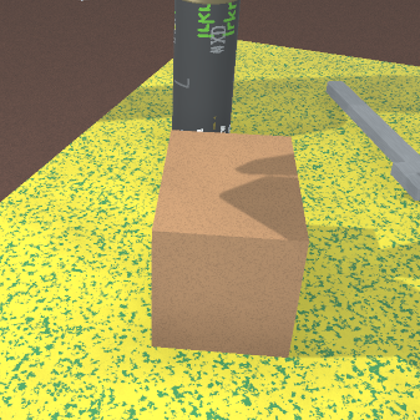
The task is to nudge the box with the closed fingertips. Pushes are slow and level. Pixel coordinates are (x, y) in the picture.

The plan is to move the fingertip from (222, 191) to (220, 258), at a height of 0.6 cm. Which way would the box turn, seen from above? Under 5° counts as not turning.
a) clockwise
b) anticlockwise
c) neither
c
